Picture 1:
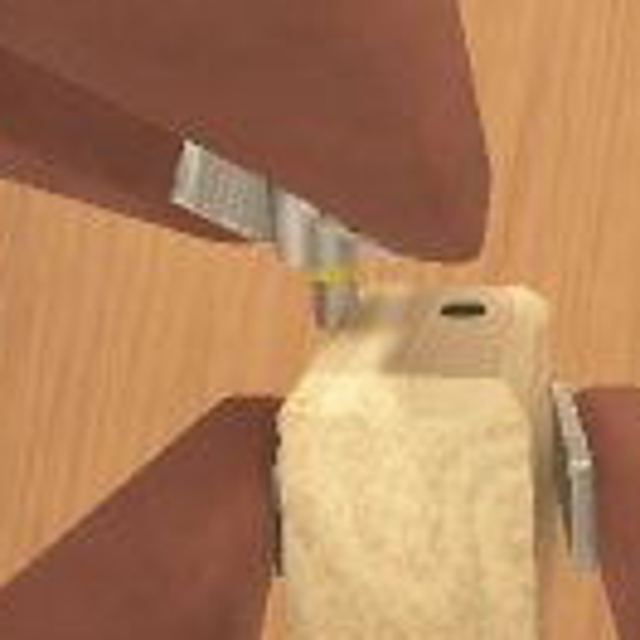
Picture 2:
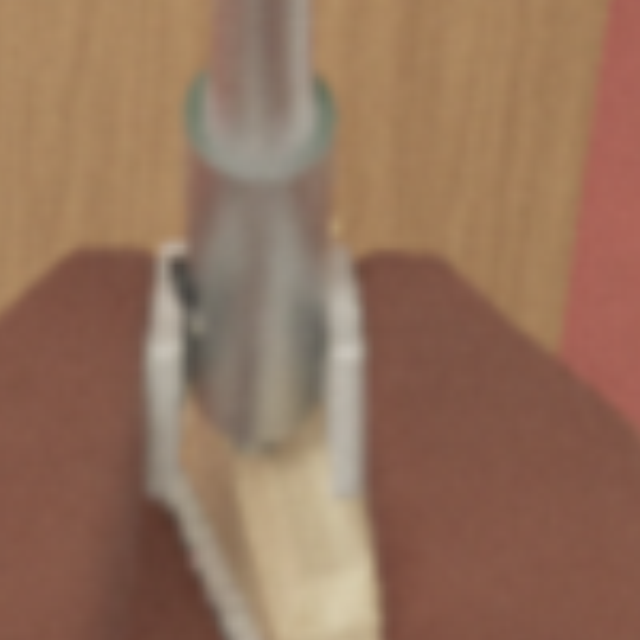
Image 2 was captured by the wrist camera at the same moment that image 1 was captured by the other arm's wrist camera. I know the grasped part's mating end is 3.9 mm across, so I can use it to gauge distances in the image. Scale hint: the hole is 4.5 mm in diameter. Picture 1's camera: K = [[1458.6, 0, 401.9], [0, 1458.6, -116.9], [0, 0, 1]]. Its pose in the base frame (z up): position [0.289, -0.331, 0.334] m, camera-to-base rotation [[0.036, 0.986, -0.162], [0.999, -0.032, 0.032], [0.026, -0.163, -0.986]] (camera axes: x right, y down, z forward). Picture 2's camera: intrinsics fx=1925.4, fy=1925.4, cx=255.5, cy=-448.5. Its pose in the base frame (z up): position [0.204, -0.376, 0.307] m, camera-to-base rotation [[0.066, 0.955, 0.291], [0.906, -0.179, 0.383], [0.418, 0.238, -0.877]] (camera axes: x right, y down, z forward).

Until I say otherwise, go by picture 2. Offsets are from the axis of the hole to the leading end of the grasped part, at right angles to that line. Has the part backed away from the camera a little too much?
No
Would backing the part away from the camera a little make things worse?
No
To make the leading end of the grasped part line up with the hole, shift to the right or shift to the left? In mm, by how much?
right, 8.8 mm
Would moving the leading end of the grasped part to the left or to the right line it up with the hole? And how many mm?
right, 8.8 mm
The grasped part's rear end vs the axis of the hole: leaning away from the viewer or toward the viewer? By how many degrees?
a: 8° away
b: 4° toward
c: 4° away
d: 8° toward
d
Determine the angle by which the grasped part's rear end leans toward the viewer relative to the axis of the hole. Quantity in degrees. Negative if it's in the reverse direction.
+8
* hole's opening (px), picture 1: (463, 310)
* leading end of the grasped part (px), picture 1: (336, 321)
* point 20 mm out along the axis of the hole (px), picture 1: (457, 92)
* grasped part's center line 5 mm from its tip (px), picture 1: (331, 268)
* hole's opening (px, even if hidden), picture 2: (374, 353)
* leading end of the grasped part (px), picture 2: (254, 433)
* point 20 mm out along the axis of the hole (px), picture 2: (385, 157)
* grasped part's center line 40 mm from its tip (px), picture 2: (260, 68)
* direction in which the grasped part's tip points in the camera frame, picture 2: [-0.01, 0.82, 0.57]
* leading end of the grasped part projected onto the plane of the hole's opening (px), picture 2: (254, 437)
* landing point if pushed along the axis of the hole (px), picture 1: (337, 325)
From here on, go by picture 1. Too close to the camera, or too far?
Too close.
